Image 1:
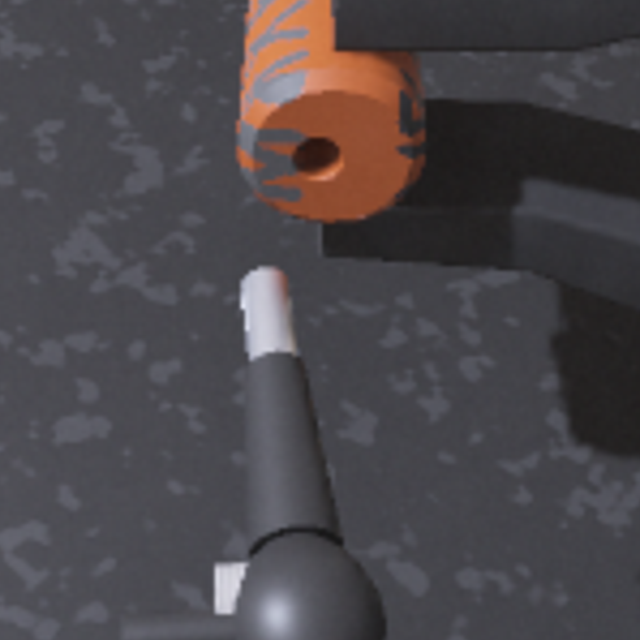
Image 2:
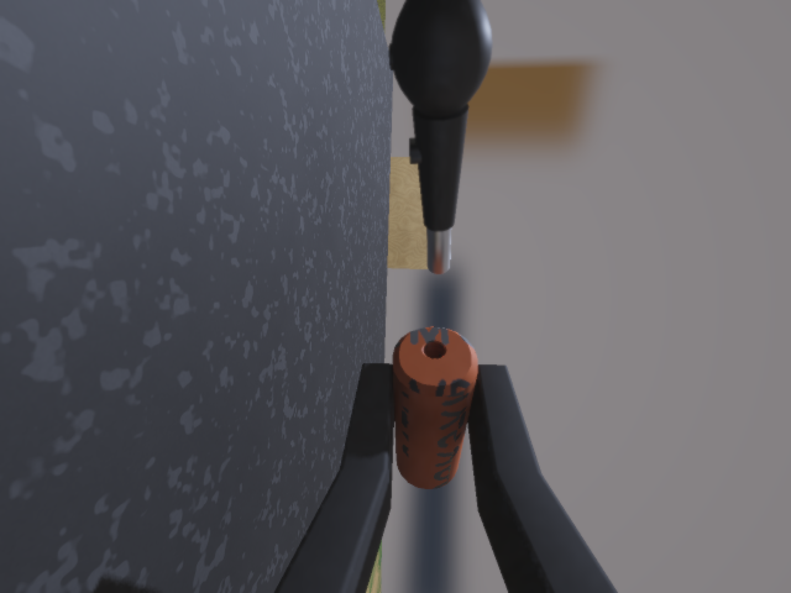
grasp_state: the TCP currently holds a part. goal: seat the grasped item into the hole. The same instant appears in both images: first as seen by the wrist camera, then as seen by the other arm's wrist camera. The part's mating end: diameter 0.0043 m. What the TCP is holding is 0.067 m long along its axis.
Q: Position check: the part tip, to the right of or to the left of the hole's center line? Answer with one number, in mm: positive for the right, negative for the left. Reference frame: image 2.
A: -0.4
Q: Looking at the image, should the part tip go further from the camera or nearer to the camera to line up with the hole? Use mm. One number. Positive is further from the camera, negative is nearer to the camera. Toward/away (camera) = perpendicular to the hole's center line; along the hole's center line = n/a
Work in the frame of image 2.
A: -4.6
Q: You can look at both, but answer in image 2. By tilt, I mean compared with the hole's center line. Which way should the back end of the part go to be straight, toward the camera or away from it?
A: Away from the camera, by 7.0°.
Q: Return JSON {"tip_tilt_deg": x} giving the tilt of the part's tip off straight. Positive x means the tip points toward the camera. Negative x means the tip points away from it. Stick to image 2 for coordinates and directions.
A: {"tip_tilt_deg": -7.0}
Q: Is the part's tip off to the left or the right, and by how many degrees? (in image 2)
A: The right, 2.5°
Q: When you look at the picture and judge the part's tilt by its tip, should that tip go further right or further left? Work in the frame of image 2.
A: The tip should go further left.
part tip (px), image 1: [265, 284]
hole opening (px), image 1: [318, 158]
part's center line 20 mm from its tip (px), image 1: [285, 457]
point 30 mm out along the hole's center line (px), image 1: [314, 373]
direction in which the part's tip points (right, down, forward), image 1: [-0.06, -0.81, 0.59]
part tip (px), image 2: [438, 266]
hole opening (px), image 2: [434, 349]
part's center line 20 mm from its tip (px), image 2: [439, 172]
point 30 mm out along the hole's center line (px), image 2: [443, 229]
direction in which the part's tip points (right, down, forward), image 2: [0.08, 0.66, 0.75]
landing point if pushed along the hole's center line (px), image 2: [433, 333]
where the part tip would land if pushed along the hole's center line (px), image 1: [271, 157]
